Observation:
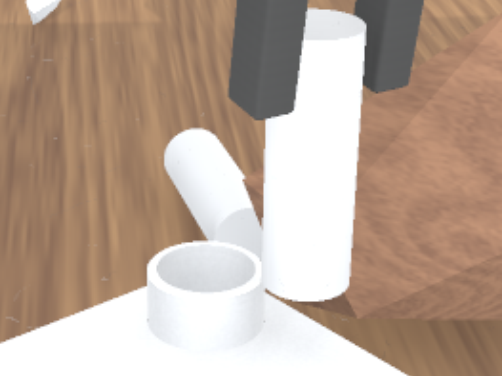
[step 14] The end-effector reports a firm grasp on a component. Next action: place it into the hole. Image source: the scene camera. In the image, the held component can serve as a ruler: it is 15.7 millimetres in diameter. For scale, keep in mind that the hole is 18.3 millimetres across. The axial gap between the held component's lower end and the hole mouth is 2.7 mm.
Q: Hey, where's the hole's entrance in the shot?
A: [206, 267]

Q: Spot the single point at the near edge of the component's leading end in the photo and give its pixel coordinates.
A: [306, 301]

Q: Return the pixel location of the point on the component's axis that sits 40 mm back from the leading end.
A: [315, 64]

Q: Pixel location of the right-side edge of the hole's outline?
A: [255, 269]

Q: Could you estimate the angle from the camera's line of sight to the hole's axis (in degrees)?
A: 61°

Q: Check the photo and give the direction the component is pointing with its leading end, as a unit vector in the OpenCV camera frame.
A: [-0.02, 0.87, 0.49]

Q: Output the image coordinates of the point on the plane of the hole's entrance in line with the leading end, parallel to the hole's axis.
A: [304, 292]

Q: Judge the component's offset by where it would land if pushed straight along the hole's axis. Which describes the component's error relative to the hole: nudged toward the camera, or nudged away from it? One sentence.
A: It's nudged toward the camera.

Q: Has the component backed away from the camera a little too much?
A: No
